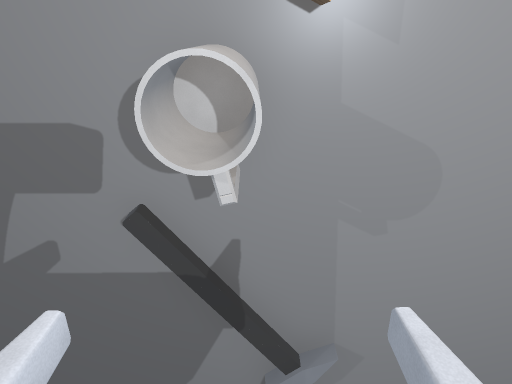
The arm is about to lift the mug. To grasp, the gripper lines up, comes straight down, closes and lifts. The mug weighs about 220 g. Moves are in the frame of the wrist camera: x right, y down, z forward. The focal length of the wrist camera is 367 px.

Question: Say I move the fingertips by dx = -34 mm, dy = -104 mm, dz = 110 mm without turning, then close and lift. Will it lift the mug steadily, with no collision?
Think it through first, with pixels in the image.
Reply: Open fingertips: [102, 99] and [273, 98]
Their height above the table: 70 mm
Way in: clear.
The fingers overlap it by 29 mm from their tips.
Width at the pads: 71 mm
Once gripped, the pads press on it head-on.
Weight: about 220 g
Center of mass: [211, 109], 14 mm horizontally from the middle of where it's gripped
The pads can hold that.
Answer: Yes

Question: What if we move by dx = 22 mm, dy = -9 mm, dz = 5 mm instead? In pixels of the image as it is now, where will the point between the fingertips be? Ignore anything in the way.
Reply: [293, 292]

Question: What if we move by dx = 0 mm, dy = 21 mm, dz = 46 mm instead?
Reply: [236, 334]

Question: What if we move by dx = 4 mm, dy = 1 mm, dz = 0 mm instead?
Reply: [241, 328]

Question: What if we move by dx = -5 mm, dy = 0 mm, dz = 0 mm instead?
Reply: [215, 324]

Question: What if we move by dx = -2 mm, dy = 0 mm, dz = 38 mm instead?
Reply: [230, 293]

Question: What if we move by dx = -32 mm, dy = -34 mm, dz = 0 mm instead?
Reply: [134, 225]

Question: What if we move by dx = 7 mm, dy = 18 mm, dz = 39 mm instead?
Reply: [250, 333]
